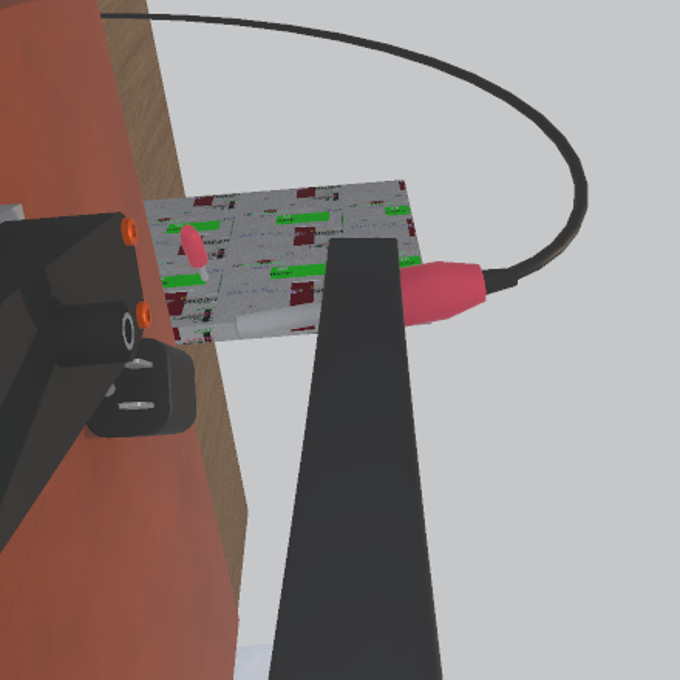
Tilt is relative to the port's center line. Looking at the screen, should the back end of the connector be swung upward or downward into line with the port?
downward

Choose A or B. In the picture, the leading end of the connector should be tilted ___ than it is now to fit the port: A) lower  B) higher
B

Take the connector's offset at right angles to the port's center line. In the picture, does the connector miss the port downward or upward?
It misses downward in the picture.

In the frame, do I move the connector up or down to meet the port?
up
